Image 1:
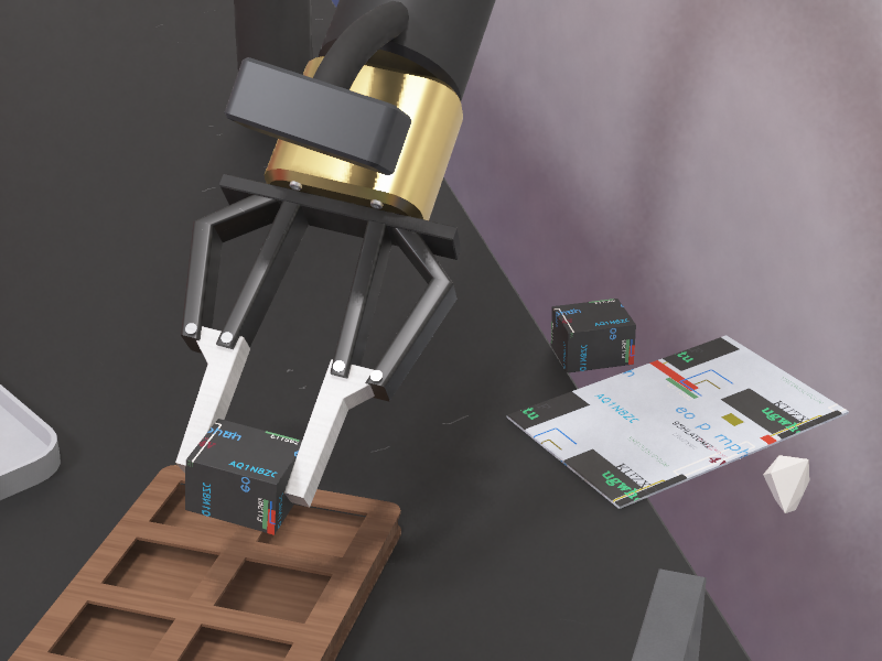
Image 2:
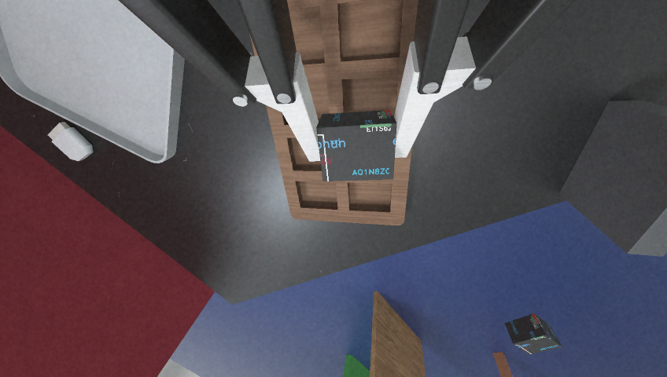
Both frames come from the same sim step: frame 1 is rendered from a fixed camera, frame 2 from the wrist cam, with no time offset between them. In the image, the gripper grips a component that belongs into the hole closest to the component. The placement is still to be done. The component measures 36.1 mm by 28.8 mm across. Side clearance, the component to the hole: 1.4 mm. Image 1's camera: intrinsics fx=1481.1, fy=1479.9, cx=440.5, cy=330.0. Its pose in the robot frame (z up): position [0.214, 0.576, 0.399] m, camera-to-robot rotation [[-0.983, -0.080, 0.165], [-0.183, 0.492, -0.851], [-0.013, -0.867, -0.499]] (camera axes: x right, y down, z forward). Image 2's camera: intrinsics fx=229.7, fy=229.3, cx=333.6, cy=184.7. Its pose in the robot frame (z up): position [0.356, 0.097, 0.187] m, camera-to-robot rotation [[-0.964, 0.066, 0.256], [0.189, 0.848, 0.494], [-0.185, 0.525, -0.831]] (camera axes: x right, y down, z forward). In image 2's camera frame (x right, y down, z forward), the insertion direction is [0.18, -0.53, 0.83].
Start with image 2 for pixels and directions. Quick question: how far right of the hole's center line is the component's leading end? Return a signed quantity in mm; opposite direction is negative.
-3.8
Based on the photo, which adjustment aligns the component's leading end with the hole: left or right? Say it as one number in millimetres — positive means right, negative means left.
3.8
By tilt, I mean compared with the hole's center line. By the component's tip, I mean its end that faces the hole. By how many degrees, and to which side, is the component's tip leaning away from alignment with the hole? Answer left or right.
7 degrees, left
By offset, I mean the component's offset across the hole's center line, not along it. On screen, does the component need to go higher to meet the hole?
Yes
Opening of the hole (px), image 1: [274, 589]
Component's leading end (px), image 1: [244, 500]
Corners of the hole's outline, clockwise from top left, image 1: [245, 557], [332, 574], [304, 623], [213, 605]
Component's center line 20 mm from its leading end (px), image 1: [246, 458]
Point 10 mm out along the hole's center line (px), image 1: [272, 570]
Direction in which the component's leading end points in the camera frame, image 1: [-0.10, 0.85, 0.52]
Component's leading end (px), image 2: [356, 137]
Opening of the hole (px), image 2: [369, 101]
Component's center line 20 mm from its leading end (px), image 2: [356, 151]
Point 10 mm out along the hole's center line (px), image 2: [368, 104]
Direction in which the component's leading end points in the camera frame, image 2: [0.07, -0.52, 0.85]
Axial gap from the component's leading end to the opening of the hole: 49.6 mm
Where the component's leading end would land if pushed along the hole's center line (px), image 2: [363, 114]
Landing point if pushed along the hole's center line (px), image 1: [254, 601]
